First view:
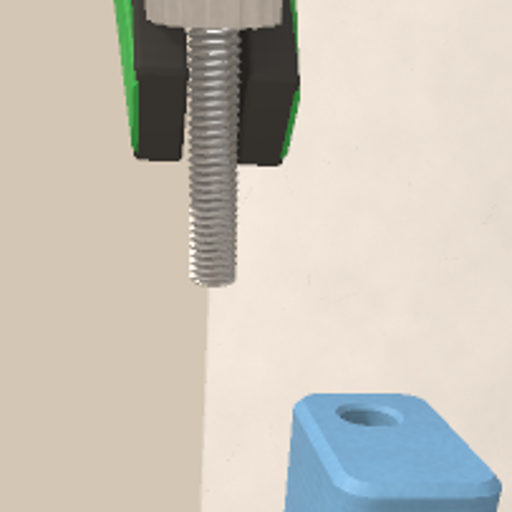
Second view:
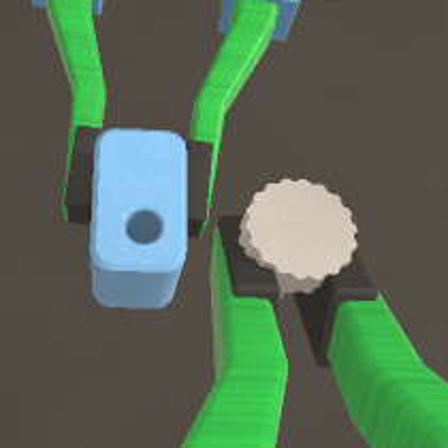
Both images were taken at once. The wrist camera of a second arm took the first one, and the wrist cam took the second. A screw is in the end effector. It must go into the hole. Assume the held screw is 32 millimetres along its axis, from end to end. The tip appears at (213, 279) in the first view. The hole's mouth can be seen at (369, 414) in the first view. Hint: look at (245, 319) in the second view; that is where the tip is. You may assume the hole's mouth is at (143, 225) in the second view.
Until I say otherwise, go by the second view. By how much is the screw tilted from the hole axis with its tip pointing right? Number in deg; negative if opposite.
0.0

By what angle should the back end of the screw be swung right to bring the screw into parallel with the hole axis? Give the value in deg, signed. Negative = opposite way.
0.0

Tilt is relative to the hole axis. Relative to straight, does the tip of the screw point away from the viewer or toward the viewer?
toward

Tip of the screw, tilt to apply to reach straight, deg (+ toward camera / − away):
-8.4°

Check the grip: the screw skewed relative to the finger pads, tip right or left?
Left

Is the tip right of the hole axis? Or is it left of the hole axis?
Right

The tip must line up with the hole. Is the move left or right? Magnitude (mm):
22.2 mm left

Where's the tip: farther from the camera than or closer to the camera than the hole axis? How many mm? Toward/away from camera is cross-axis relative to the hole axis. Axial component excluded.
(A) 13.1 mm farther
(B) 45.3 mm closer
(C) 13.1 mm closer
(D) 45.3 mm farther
C

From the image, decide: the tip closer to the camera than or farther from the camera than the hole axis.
Closer
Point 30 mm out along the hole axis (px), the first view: (409, 123)
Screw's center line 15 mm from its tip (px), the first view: (213, 150)
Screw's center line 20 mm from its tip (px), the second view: (277, 267)
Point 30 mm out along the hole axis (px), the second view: (153, 152)
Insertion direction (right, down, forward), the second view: [-0.10, 0.33, 0.94]
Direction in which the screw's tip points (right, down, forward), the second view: [-0.15, 0.46, 0.88]
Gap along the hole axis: 10.6 mm
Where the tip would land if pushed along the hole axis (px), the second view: (234, 333)
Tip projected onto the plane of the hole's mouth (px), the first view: (210, 362)

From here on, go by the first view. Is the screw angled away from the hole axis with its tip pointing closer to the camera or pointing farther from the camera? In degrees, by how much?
8.4 deg farther

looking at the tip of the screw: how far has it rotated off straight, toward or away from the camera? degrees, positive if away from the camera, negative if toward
+8.4°

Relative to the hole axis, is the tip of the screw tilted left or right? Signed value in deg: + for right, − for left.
+1.1
